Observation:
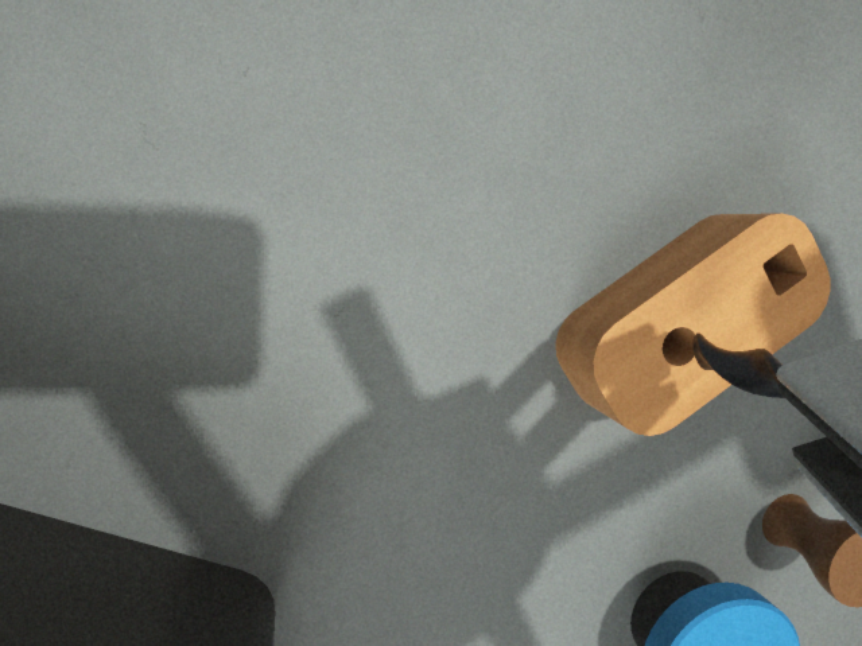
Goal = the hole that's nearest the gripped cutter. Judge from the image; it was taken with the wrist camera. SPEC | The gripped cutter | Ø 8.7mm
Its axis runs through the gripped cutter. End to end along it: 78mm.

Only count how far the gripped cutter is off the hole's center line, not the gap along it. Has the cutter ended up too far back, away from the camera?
No

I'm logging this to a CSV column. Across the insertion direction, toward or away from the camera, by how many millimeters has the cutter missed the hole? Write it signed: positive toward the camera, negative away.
1.4
